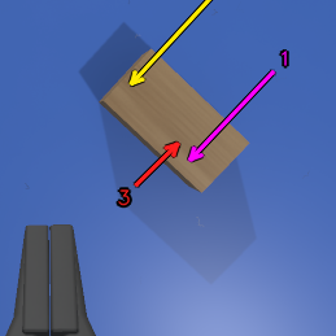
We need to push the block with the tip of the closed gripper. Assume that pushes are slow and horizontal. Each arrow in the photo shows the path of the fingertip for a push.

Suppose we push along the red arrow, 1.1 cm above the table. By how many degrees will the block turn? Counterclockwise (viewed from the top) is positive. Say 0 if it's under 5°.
23
